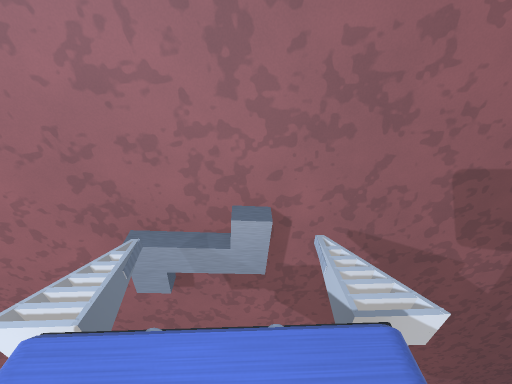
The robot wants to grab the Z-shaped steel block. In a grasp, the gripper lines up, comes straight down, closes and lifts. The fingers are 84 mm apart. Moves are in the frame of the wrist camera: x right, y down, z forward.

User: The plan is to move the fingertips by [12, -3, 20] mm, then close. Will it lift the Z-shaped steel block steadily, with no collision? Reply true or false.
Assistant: true

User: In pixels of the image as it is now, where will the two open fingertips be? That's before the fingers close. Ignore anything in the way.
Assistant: [180, 229] and [327, 226]

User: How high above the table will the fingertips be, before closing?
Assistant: 10 mm

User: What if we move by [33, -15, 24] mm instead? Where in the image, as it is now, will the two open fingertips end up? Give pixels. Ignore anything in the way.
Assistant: [217, 207] and [359, 205]

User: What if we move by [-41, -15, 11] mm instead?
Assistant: [73, 209] and [232, 207]

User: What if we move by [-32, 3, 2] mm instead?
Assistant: [78, 248] and [249, 244]

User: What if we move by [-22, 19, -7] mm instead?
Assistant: [86, 287] and [271, 283]
